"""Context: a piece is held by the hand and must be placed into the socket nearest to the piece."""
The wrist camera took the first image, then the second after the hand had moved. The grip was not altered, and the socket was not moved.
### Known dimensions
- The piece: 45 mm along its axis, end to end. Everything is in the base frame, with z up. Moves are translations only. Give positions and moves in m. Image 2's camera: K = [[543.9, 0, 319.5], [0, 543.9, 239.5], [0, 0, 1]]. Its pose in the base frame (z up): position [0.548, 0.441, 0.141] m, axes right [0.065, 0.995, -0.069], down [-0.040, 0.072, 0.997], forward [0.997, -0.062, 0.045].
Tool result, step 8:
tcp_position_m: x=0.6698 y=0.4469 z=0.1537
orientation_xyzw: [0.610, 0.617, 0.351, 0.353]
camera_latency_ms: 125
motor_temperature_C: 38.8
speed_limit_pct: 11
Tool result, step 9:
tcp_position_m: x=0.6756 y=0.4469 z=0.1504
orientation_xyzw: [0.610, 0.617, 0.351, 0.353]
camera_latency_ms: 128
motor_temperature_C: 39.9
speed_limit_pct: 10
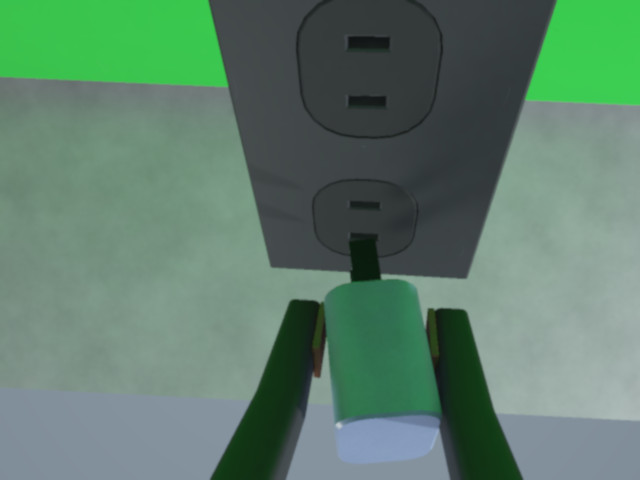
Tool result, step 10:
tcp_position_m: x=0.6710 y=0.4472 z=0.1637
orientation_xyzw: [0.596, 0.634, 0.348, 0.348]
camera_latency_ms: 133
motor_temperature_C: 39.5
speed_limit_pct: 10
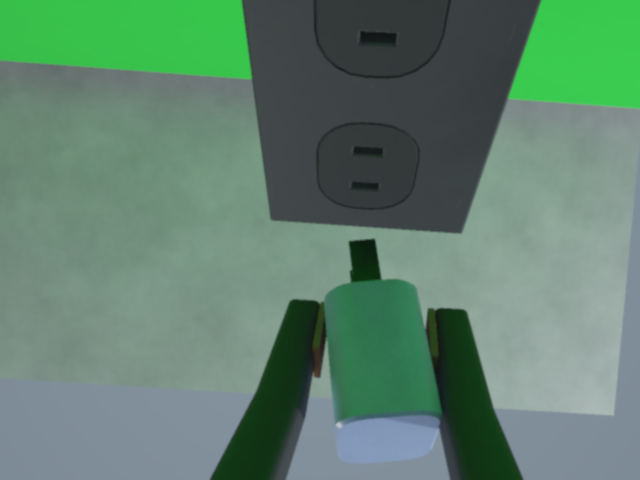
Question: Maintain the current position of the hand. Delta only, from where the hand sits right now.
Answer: x=0.0000 y=0.0000 z=0.0000

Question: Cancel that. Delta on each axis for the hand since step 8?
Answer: x=0.0012 y=0.0003 z=0.0100
